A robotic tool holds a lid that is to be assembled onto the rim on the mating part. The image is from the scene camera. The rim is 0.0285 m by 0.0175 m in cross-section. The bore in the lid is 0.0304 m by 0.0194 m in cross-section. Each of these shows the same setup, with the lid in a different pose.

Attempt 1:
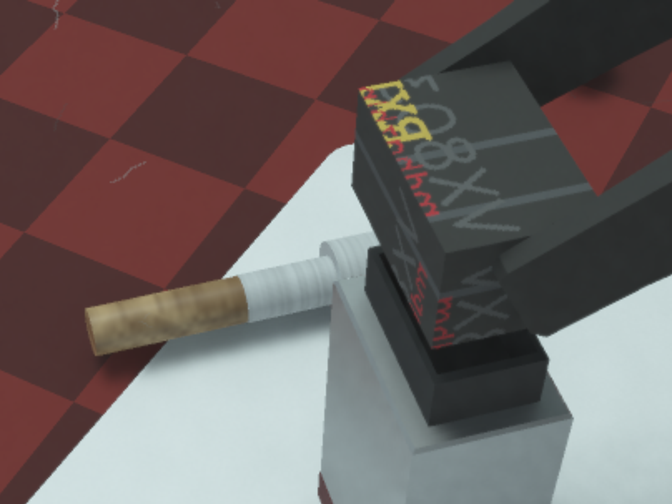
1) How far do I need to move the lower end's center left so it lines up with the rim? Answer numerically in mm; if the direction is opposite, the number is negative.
0.0
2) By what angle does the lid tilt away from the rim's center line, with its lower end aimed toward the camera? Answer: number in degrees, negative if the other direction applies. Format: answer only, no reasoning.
0
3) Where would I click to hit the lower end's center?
(464, 249)
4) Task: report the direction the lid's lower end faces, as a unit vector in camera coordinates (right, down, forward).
[0.00, 0.64, 0.77]

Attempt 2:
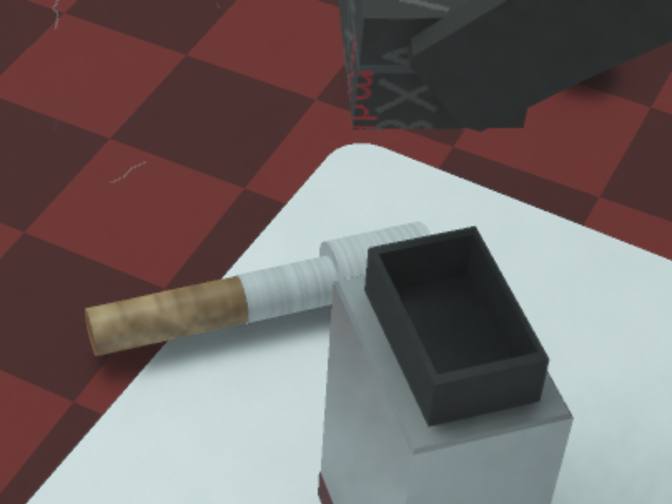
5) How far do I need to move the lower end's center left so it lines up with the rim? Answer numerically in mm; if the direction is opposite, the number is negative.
-9.3
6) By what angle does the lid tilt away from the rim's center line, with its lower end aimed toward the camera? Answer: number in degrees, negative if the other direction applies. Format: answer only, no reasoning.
-2
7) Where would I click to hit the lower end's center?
(424, 47)
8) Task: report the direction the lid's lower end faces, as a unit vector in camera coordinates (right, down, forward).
[-0.02, 0.61, 0.79]

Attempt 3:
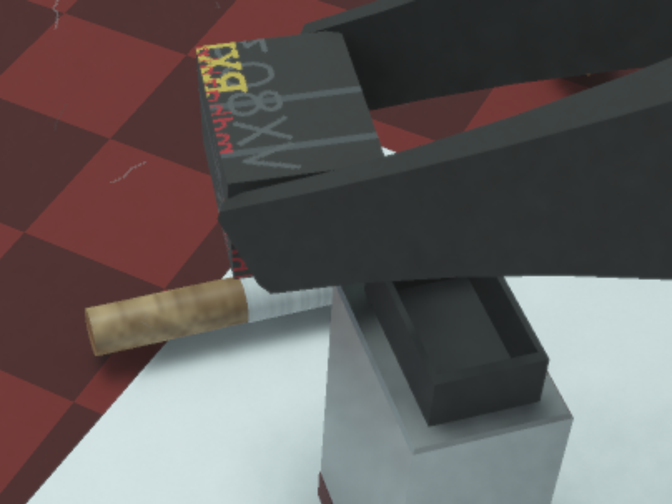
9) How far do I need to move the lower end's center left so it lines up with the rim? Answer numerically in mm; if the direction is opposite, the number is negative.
-26.4
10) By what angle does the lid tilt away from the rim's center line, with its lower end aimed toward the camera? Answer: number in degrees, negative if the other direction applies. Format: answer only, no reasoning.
+3
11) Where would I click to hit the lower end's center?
(289, 199)
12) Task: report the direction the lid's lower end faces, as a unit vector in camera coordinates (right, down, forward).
[0.04, 0.68, 0.73]

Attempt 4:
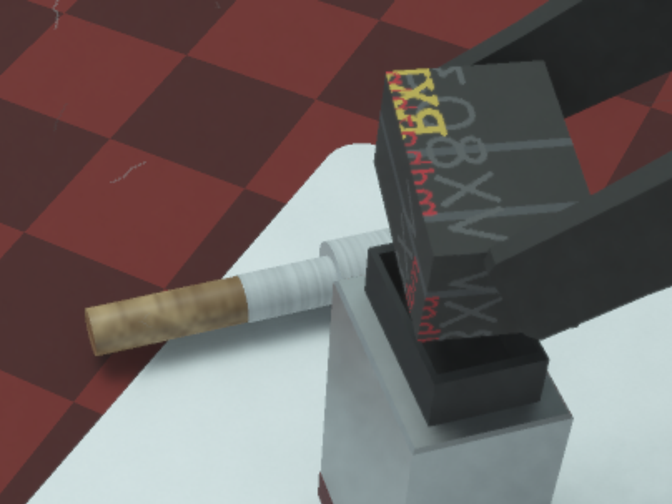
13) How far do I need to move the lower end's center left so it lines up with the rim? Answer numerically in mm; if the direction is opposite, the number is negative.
+0.8
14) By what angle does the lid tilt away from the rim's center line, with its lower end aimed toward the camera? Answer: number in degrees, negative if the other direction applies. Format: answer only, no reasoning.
-5
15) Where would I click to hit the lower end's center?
(471, 243)
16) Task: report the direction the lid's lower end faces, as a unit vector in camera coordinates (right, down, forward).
[-0.03, 0.57, 0.82]

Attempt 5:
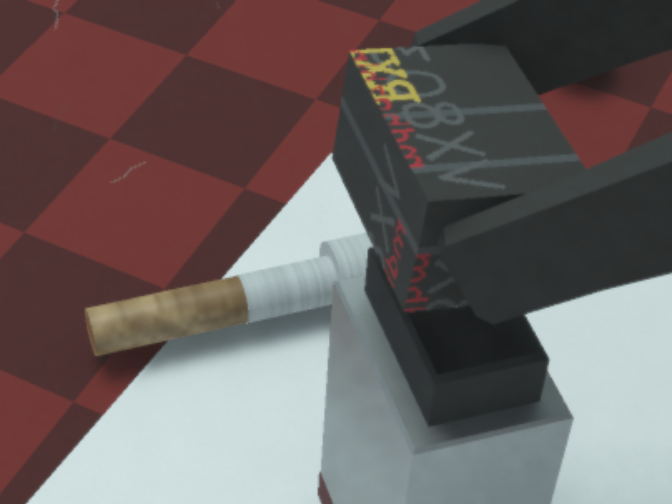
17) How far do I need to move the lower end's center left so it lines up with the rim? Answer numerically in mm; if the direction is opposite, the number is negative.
-3.5
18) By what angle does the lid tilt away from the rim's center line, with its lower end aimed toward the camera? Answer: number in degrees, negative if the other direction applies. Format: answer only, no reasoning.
+6
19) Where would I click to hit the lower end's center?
(442, 226)
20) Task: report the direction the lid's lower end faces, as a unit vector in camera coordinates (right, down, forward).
[-0.09, 0.71, 0.70]

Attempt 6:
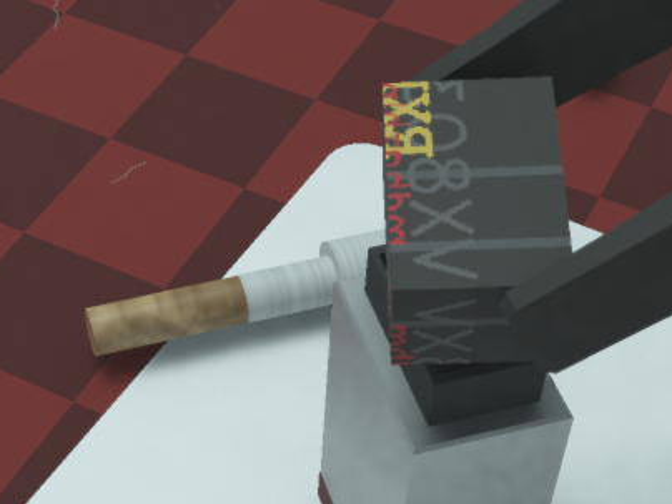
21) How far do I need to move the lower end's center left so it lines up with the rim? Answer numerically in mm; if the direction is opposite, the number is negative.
+0.7
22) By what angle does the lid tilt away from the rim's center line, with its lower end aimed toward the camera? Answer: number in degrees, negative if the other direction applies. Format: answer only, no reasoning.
-10
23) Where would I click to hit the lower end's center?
(467, 261)
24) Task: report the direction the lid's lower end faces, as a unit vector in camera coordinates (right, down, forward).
[0.07, 0.50, 0.86]

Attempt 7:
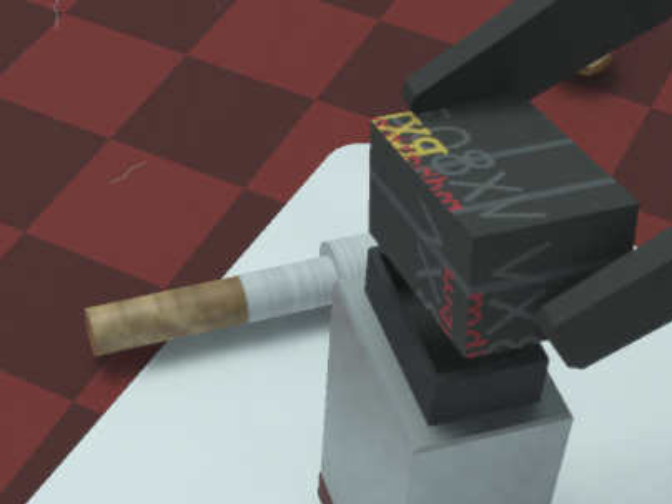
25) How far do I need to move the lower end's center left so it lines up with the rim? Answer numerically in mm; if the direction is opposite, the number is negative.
+4.0
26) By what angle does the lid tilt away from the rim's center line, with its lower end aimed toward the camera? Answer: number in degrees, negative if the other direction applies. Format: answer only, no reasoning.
+12
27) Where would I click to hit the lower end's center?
(489, 277)
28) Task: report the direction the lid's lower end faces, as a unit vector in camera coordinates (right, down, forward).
[0.03, 0.80, 0.60]

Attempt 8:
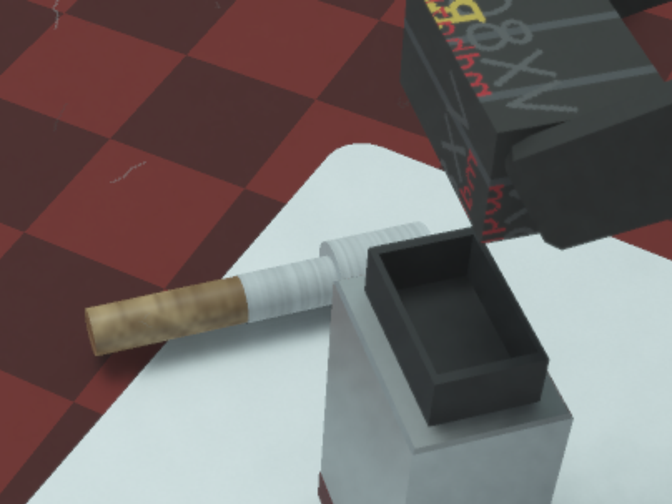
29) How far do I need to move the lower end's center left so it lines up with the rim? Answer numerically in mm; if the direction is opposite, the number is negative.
+4.9
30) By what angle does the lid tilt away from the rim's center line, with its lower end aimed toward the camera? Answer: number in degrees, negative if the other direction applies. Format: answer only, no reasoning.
0
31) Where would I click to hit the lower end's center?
(518, 146)
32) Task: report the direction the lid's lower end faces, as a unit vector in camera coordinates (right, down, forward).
[0.01, 0.65, 0.76]
